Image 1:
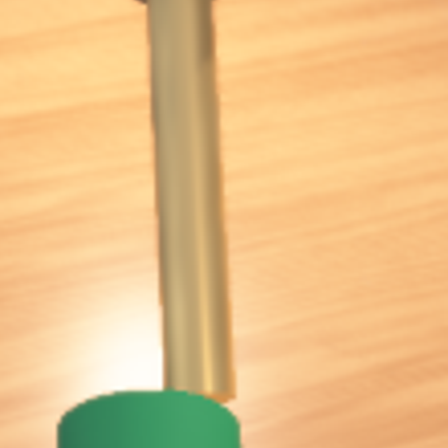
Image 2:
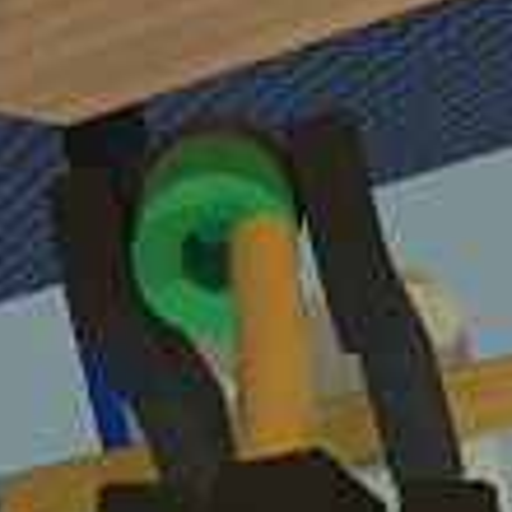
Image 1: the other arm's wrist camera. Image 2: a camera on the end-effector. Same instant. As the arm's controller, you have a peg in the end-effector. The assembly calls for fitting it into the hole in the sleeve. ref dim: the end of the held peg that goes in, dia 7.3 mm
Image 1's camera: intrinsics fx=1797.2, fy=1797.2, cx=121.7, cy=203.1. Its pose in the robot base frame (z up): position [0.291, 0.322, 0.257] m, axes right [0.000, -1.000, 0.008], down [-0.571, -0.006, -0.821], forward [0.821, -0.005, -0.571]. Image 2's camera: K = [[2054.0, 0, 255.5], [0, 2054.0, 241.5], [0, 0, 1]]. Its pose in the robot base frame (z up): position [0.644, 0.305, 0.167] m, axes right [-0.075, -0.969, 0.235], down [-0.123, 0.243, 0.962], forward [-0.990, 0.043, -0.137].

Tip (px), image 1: (200, 399)
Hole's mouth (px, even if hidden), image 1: (148, 431)
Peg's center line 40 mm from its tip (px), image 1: (181, 30)
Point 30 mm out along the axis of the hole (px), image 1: (147, 181)
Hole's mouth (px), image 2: (216, 256)
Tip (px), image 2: (262, 244)
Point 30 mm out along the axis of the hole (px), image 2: (216, 334)
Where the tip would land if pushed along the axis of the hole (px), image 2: (261, 235)
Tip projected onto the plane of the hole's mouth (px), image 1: (201, 436)
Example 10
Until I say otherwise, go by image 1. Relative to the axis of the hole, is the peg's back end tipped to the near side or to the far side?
Near side
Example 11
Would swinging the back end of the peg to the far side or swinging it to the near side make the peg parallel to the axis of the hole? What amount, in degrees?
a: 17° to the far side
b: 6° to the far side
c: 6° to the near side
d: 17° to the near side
a
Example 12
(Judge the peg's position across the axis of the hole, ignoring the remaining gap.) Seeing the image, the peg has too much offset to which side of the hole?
The right
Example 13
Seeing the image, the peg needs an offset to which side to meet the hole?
The left
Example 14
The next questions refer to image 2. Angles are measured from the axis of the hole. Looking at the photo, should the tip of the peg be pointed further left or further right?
It should be pointed further right.
